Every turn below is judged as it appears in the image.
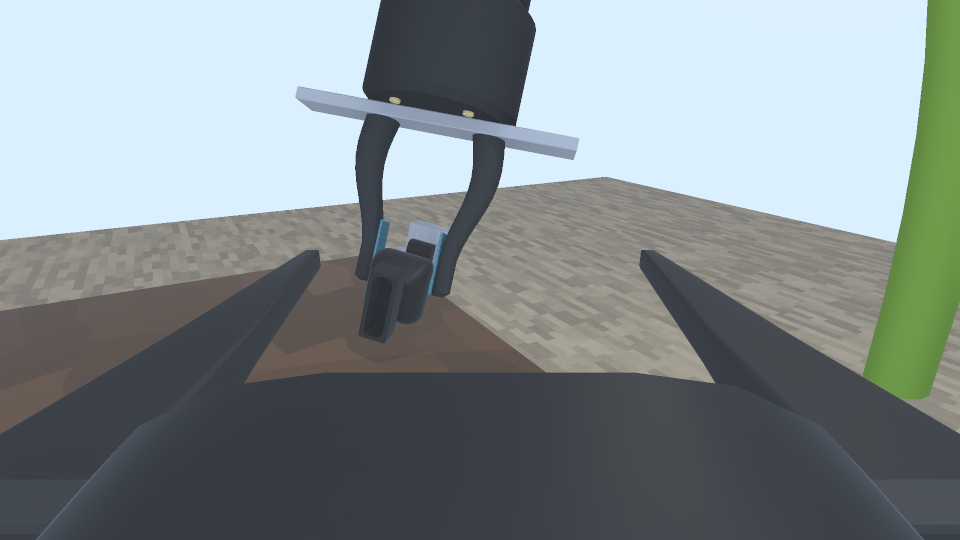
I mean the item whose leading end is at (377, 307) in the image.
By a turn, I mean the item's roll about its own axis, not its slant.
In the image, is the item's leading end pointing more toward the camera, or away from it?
toward
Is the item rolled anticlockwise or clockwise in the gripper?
clockwise
